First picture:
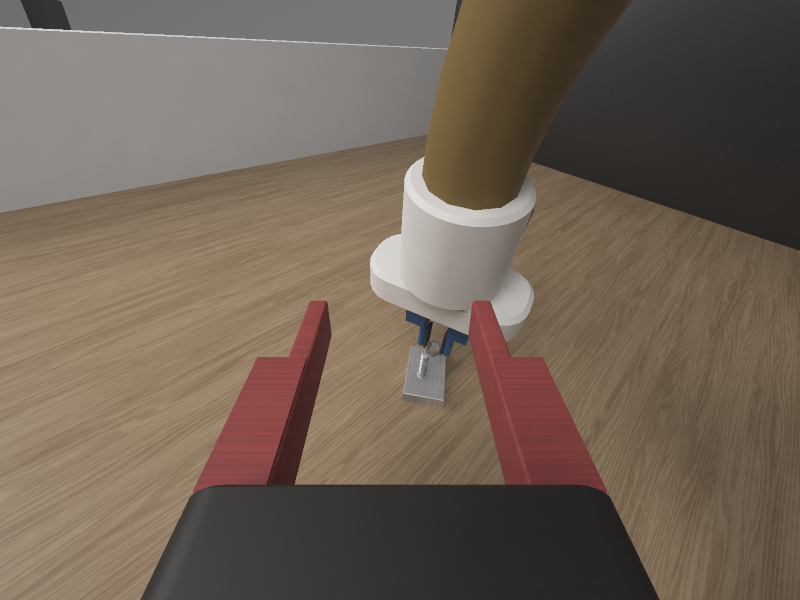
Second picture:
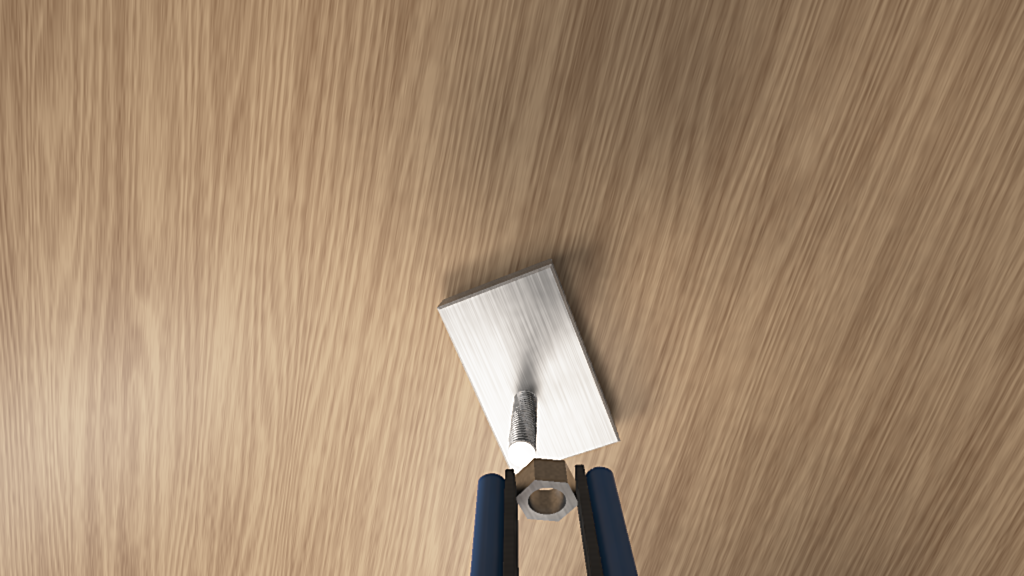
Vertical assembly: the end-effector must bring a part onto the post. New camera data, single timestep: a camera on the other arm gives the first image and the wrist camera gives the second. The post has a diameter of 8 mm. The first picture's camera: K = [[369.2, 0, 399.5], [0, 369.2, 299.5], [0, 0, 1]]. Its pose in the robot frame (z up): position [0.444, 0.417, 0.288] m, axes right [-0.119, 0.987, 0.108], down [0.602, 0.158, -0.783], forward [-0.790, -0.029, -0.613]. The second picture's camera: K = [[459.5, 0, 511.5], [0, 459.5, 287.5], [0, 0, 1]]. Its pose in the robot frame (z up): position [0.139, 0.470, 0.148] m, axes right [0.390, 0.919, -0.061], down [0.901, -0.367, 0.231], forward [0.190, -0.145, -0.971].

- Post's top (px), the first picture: (425, 354)
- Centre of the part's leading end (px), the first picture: (433, 350)
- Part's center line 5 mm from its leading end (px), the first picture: (433, 347)
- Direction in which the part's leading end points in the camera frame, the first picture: [-0.05, 0.63, 0.77]
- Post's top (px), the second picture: (521, 454)
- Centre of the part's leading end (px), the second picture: (545, 477)
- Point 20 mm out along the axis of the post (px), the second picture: (518, 507)
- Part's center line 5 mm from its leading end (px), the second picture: (546, 494)
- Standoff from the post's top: 8.8 mm
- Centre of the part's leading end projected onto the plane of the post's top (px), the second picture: (544, 456)
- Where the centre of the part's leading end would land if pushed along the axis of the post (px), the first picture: (431, 357)
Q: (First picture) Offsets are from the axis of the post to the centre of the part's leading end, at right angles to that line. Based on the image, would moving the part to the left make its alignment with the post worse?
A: No
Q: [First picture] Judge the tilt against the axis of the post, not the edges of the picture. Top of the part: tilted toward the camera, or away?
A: Toward
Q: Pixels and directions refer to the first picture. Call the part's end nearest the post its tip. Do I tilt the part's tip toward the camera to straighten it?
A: Yes.
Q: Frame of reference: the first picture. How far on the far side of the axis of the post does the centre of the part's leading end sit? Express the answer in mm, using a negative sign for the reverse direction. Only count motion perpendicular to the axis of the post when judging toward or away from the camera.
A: -2.0
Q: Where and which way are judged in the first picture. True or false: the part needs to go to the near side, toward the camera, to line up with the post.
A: False
